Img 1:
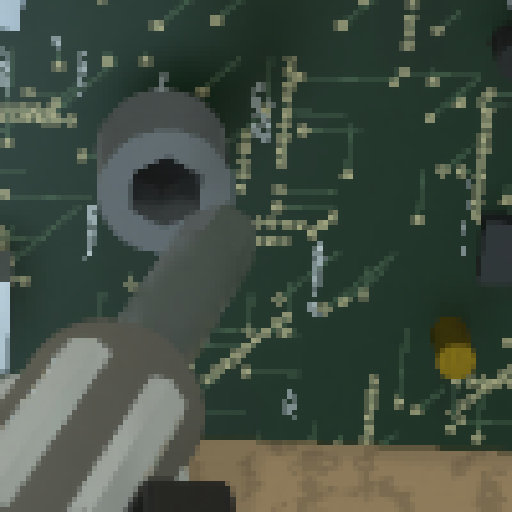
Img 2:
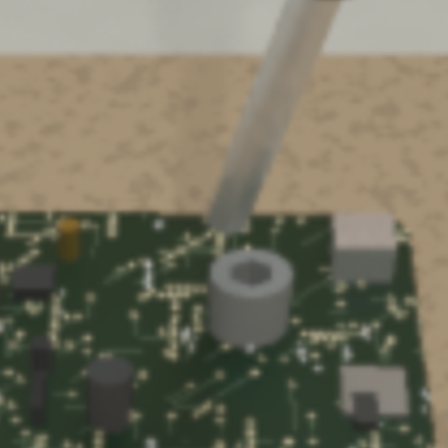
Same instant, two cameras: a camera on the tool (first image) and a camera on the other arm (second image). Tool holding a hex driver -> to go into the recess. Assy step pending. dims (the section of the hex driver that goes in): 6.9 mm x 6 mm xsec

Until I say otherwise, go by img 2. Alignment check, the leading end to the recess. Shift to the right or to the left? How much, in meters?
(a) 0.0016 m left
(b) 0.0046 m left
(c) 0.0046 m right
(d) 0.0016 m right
c

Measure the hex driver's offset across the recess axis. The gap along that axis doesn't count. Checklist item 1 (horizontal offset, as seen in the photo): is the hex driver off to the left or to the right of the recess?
Left

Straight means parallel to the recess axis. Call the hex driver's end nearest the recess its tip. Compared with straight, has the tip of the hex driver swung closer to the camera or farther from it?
farther

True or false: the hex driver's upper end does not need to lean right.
true
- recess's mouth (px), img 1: x=165, y=192
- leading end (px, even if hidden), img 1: x=222, y=236
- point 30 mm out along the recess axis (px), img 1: x=180, y=349
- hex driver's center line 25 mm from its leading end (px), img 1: x=166, y=323
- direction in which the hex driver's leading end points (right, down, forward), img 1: [0.26, -0.24, 0.93]
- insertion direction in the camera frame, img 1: [0.02, -0.40, 0.92]
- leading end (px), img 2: x=223, y=221
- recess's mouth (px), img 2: x=251, y=272
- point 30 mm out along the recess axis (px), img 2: x=264, y=93
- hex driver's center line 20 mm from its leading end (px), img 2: x=266, y=115
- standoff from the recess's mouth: 0.0093 m
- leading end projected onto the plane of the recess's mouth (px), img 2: x=220, y=273
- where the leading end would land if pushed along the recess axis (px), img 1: x=216, y=191
